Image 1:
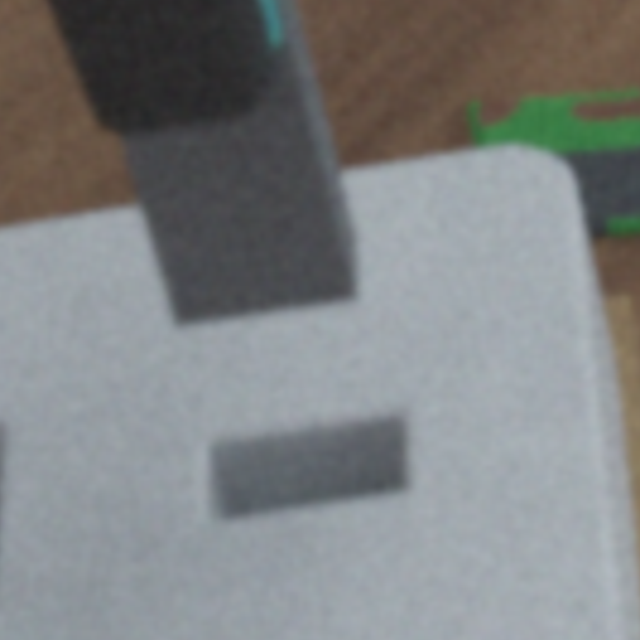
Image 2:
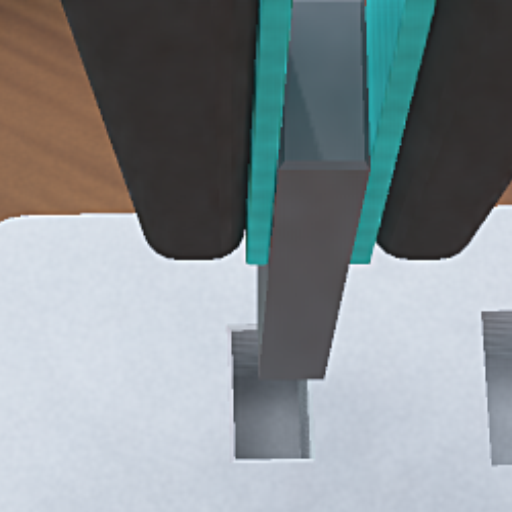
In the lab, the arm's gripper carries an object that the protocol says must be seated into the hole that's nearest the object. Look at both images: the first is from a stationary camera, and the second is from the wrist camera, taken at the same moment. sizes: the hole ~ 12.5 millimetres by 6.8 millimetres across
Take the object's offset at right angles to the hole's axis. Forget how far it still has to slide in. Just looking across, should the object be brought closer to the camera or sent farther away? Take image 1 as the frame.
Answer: farther away
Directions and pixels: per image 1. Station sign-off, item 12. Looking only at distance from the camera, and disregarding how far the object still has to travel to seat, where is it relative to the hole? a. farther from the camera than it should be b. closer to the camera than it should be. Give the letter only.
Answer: b
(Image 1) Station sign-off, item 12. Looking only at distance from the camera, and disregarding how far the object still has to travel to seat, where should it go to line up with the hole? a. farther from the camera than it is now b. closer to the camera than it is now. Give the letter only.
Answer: a
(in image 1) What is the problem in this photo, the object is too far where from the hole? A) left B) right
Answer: B
